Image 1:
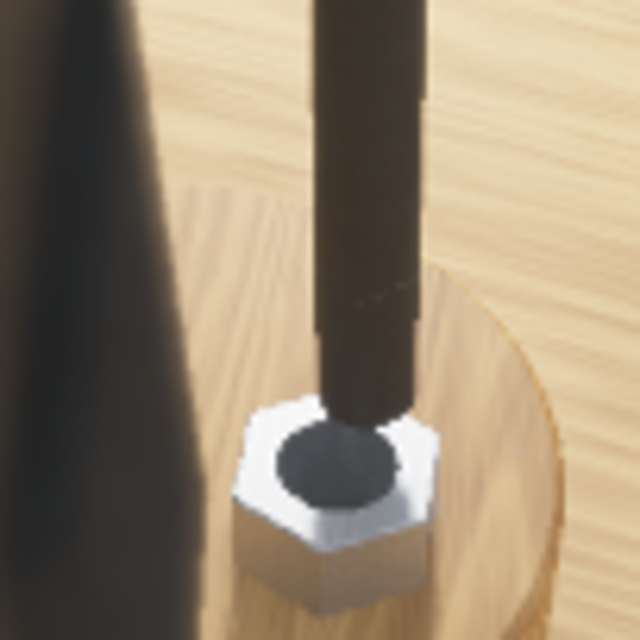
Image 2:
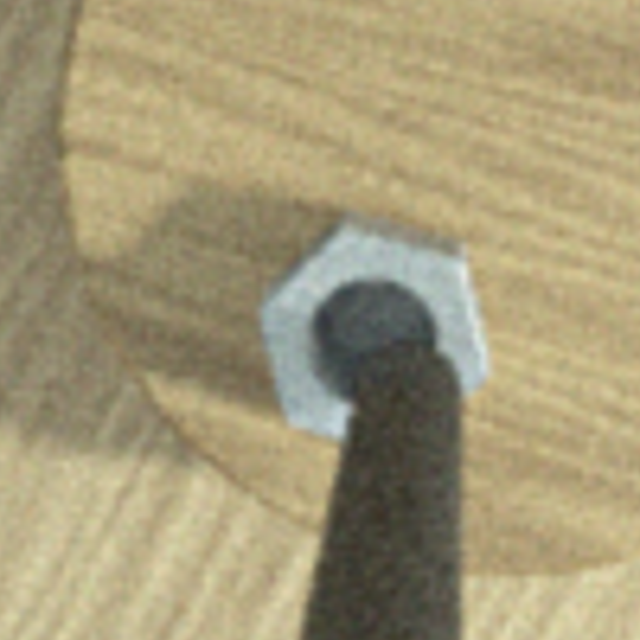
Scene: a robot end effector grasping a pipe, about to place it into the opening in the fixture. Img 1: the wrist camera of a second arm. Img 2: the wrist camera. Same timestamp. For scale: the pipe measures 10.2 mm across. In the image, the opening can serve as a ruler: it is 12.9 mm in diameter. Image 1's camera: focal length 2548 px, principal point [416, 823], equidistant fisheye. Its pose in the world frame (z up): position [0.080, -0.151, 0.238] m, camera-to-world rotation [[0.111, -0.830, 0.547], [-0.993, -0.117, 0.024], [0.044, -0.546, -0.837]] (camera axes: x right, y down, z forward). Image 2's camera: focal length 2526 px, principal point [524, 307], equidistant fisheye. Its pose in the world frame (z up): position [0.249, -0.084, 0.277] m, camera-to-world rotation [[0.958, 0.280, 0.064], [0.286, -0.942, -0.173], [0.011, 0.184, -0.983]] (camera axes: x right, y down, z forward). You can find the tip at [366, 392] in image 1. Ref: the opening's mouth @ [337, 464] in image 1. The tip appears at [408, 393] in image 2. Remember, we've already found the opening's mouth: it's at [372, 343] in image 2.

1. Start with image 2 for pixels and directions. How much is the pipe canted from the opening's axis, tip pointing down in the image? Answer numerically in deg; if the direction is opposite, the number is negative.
1

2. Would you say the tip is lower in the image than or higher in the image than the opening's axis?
Lower

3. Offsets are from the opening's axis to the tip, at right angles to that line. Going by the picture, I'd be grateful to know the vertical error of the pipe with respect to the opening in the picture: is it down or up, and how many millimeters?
Down, 3 mm

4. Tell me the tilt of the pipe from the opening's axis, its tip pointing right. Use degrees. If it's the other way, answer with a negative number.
-1

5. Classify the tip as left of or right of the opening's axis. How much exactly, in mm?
Right, 4 mm

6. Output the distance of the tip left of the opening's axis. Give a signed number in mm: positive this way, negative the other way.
-4
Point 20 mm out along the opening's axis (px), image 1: [341, 328]
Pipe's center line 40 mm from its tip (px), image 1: [368, 91]
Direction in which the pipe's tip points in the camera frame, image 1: [-0.02, 0.55, 0.83]
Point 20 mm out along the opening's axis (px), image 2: [361, 389]
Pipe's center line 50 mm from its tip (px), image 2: [393, 525]
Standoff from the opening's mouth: 6 mm
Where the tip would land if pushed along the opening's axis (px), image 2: [410, 379]
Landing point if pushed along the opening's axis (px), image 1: [364, 434]
